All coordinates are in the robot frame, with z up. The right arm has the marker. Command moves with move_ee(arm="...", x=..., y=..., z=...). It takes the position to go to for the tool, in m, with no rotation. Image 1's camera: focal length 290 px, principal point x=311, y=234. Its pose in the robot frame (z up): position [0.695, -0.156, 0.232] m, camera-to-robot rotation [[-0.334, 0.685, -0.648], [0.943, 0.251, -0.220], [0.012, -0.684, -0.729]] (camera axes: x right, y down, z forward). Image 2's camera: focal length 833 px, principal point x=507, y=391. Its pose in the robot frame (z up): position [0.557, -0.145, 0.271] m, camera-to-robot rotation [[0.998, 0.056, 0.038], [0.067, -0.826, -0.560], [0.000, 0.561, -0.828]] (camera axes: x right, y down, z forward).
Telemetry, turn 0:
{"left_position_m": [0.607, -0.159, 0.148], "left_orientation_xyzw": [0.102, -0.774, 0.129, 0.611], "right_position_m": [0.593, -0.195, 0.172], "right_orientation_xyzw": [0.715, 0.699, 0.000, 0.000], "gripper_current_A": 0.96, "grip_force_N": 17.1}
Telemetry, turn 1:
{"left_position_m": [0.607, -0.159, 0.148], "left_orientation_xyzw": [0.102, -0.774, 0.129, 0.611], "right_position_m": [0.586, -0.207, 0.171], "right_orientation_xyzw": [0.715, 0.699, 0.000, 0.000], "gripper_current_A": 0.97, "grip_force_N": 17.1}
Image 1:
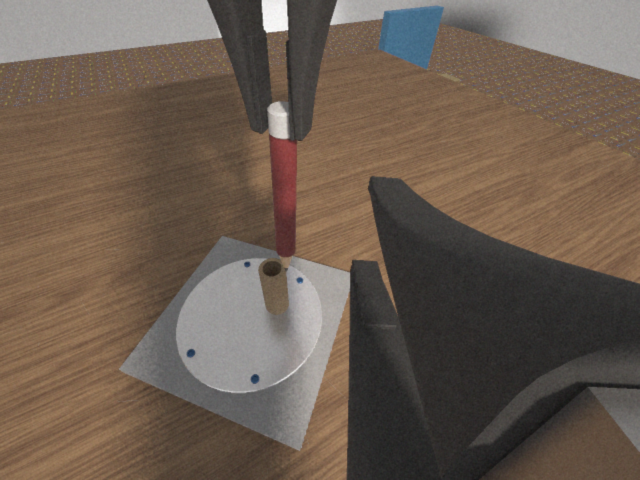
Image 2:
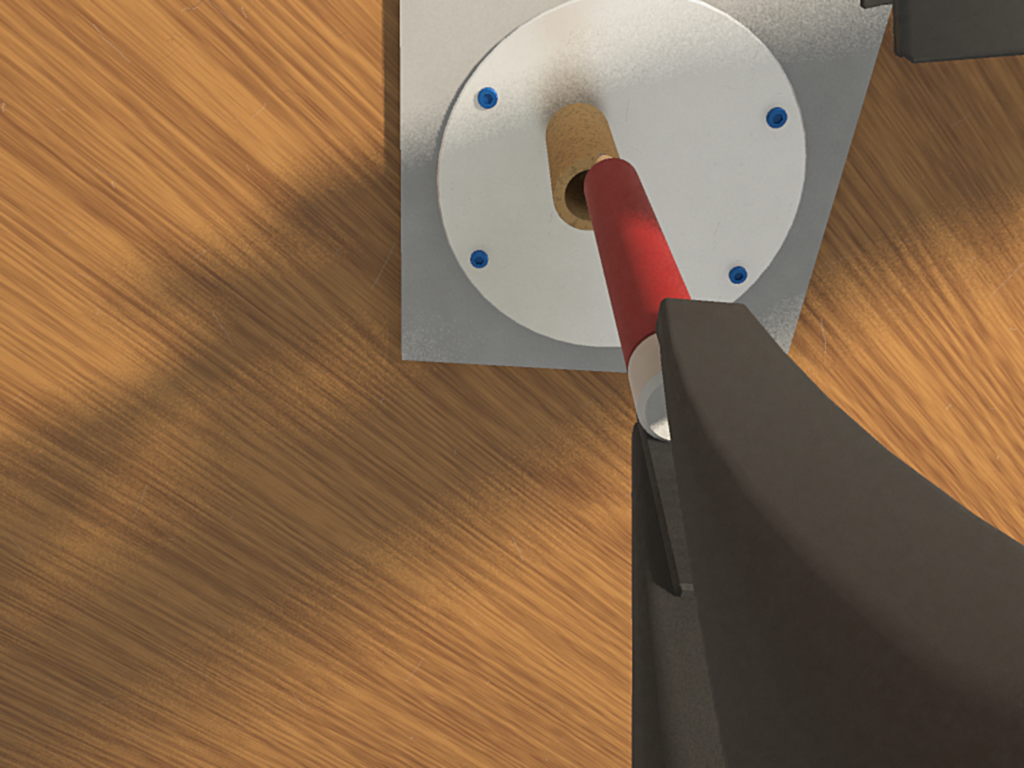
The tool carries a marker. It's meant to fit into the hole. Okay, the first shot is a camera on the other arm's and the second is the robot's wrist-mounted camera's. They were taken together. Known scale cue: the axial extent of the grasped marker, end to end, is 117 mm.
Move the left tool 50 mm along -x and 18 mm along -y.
move_ee(arm="left", x=0.557, y=-0.177, z=0.148)
